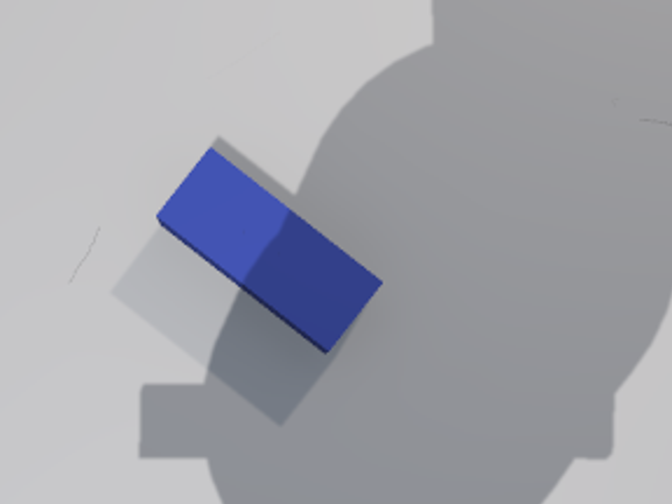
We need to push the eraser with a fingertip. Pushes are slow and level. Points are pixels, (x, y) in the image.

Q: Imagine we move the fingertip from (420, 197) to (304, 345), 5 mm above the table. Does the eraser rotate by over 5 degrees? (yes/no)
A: yes

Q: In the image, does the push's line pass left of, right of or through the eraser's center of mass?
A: Right of it

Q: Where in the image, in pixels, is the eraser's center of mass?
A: (268, 252)
